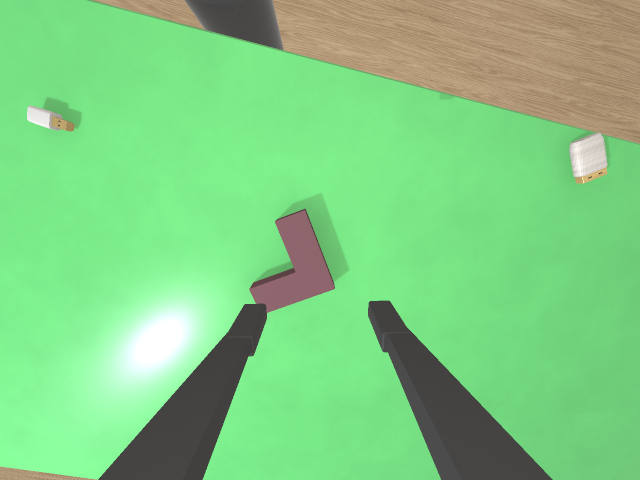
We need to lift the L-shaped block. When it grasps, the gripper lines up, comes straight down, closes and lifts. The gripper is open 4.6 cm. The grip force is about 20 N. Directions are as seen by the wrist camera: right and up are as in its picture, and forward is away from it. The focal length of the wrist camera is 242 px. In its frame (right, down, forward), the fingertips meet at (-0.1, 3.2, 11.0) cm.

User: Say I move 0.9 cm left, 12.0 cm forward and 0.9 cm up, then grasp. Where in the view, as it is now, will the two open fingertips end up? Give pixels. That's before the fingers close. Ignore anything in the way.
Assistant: (285, 264) and (333, 263)

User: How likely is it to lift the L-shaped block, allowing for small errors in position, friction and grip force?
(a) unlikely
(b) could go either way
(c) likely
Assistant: b
